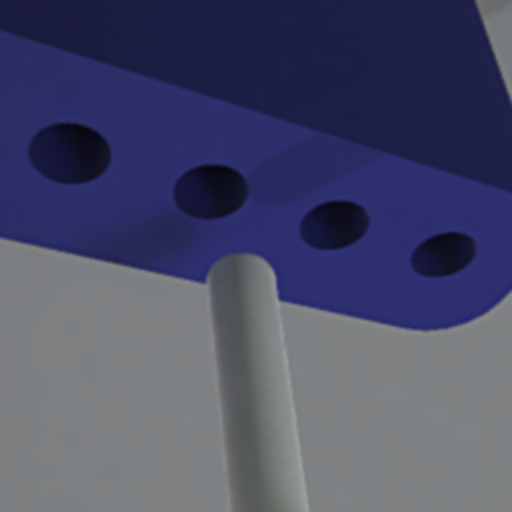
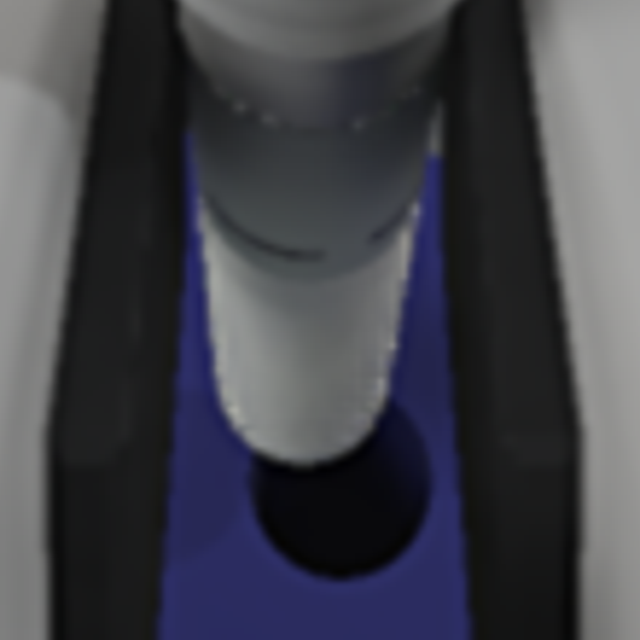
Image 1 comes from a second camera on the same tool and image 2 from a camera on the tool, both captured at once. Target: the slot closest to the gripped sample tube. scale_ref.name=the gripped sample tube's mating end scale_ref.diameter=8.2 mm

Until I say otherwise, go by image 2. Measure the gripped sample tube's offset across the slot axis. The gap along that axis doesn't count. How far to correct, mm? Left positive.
-1.9 mm

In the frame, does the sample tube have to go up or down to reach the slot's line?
It has to go down in the frame.

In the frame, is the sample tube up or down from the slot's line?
It's up from the line in the frame.
